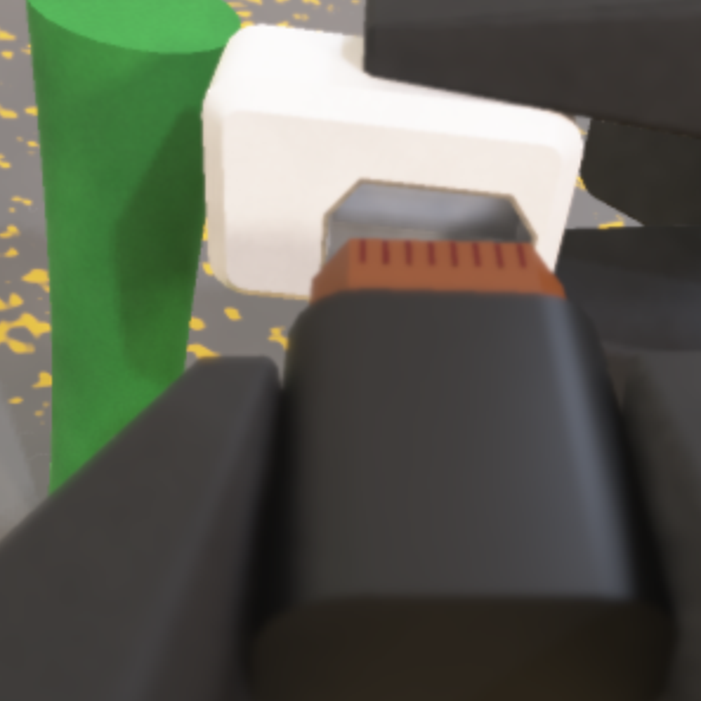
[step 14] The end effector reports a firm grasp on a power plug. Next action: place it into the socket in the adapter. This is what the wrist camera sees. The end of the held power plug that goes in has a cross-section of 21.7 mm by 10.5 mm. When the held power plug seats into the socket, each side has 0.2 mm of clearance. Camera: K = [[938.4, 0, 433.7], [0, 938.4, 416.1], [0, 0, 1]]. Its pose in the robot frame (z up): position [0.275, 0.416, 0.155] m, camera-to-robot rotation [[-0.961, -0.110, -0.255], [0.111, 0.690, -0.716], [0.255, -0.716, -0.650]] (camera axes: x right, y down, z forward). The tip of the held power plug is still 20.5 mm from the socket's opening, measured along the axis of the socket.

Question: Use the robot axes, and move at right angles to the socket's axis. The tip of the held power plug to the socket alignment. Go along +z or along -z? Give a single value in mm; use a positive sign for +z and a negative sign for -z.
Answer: -6.9

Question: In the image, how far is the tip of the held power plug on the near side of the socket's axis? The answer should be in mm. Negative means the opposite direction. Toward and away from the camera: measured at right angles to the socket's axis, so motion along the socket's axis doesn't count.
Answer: 7.0

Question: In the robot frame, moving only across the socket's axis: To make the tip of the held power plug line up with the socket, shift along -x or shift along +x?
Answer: -x

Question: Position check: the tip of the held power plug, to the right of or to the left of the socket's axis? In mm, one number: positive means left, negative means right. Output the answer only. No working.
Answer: -0.6

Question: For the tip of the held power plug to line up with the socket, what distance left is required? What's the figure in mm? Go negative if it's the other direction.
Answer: 0.6

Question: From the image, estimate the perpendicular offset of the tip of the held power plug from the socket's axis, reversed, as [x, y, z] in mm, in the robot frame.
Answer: [-1.3, 0.1, -6.9]

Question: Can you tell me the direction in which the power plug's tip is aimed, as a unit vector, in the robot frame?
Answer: [-0.07, -1.00, 0.00]

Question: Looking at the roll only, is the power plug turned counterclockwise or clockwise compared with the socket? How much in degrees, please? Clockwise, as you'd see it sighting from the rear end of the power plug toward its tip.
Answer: Counterclockwise, 3°

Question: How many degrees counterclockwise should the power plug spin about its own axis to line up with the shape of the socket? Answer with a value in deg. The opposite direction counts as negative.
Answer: -3

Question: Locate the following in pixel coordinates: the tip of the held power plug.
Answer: [437, 290]

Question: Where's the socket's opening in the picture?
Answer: [430, 235]

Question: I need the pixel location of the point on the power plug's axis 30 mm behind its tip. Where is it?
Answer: [458, 562]

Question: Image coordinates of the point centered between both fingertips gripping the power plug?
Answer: [453, 415]

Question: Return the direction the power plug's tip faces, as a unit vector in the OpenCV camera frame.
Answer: [-0.04, -0.68, 0.73]

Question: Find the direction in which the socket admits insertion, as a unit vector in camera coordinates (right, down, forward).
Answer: [-0.01, -0.67, 0.74]

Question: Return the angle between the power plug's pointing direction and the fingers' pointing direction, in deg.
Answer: 3°

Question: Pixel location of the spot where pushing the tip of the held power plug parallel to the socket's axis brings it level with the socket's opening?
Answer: [435, 177]
